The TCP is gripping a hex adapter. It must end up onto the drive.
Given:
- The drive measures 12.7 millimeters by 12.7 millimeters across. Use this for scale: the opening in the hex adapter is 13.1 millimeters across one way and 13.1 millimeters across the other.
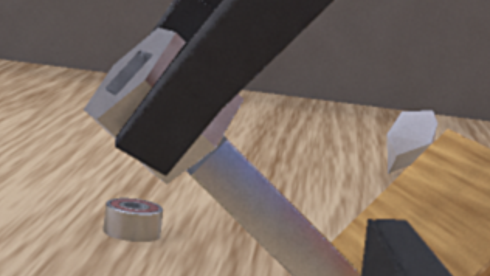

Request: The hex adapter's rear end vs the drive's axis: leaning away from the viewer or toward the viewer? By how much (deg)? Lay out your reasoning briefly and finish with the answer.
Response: If it were straight, the hex adapter would be seen about 73° from end-on
It's seen about 71° from end-on
Its rear end leans 73 - 71 = 2° toward the viewer, so its leading end points away from the viewer
Answer: 2 degrees toward
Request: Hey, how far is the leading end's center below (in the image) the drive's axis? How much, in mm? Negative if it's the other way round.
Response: -1.3
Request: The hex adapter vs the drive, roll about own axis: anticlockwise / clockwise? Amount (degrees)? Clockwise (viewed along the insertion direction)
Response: 5 degrees anticlockwise
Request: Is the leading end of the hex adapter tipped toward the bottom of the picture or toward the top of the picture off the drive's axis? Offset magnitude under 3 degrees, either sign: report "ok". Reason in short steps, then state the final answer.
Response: Leading end at [196, 137]
20 mm back along its center line: [138, 82]
If it were straight, that would be at [139, 80]
The difference has a component of 2.0 px toward the bottom of the picture
At about 4.18 px/mm, that's 2.0 / 4.18 = 0.5 mm
Its rear end leans asin(0.5 / 20) = 1° that way, so its leading end points toward the top of the picture
Answer: ok
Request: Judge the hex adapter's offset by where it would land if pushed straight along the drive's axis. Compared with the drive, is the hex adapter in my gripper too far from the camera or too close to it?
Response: It's too close to the camera.
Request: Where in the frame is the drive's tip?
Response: [203, 151]
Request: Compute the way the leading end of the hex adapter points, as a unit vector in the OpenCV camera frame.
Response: [0.72, 0.67, 0.20]
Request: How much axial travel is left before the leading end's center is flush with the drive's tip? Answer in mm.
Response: 4.9 mm
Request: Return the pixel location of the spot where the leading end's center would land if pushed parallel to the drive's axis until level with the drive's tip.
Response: [210, 150]
